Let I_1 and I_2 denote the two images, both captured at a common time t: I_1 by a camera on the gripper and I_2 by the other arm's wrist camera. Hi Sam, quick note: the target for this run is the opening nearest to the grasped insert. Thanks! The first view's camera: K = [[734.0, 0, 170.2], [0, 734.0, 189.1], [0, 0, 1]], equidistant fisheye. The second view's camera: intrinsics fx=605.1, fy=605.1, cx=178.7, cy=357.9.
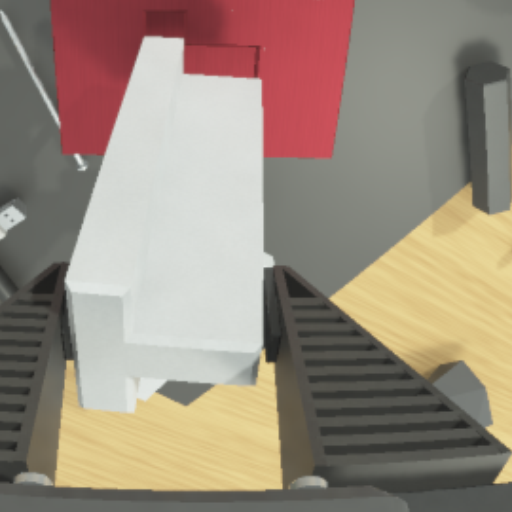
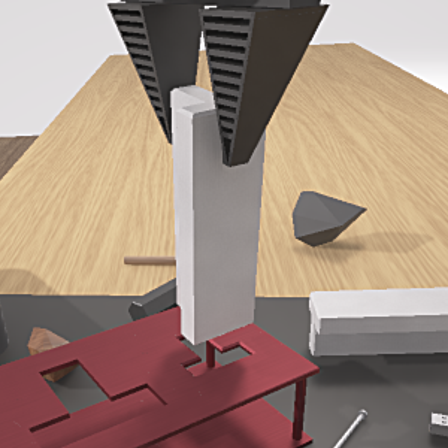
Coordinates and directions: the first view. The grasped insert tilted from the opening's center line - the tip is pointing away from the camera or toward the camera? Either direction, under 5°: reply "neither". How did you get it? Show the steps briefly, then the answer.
If it were straight, the grasped insert would be seen about 29° from end-on
It's seen about 27° from end-on
Its rear end leans 29 - 27 = 2° toward the camera, so its tip points away from the camera
Final answer: neither

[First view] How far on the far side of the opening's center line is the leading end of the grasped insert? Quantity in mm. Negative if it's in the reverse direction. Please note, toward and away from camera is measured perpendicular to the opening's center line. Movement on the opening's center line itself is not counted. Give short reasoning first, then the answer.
The first view: tip at (202, 91), opening at (201, 64)
The second view: tip at (204, 318), opening at (205, 348)
Let g be the gap along the axis, d the offset away from the first view's camera, and s the offset to the right in the first view
s ≈ -0.1 mm
In the first view it looks 7.4 mm out along the axis: 0.45 g + 0.89 d = 7.4
In the second view it looks 13.8 mm out along the axis: 0.84 g + 0.33 d + 0.43 s = 13.8
Solving: g = 16.5 mm, d = 0.0 mm
Final answer: 0.0

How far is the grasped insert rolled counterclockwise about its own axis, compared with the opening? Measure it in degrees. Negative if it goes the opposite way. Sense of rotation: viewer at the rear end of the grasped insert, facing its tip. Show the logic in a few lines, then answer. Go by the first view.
Across its tip, its midline runs from (149, 87) to (255, 94)
Matched to the opening, that would run from (149, 88) to (255, 94)
So it's rolled about 0°
Final answer: 0

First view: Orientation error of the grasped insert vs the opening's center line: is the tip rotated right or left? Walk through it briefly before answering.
Tip at (202, 91)
50 mm back along its center line: (188, 194)
If it were straight, that would be at (208, 200)
The difference has a component of 20.3 px left
At about 4.51 px/mm, that's 20.3 / 4.51 = 4.5 mm
Its rear end leans asin(4.5 / 50) = 5° that way, so its tip points right
Final answer: Right

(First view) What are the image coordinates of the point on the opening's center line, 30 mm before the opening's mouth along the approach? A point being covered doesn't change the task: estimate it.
(204, 116)

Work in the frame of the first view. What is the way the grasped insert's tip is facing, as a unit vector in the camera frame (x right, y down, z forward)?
[0.10, -0.57, 0.82]

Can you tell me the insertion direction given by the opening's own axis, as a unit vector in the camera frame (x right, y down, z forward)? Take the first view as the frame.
[0.01, -0.60, 0.80]

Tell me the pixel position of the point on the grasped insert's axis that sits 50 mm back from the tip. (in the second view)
(205, 220)

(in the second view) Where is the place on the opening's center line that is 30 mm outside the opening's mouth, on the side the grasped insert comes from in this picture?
(204, 292)

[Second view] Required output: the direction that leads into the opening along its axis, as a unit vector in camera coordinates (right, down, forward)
[0.05, 0.83, 0.55]

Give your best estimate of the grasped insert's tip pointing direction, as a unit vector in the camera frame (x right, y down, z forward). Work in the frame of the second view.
[0.02, 0.78, 0.63]

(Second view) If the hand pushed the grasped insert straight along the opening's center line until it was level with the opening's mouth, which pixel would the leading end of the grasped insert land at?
(205, 348)

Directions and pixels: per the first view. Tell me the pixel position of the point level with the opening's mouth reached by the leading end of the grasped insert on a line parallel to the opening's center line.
(200, 64)
